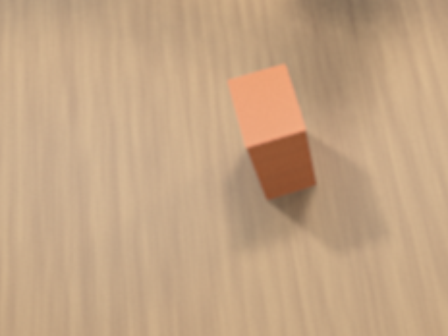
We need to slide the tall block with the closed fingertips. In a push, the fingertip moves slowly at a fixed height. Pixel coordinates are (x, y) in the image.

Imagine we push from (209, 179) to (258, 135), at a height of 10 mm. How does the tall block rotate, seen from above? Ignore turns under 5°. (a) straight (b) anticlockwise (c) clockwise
c
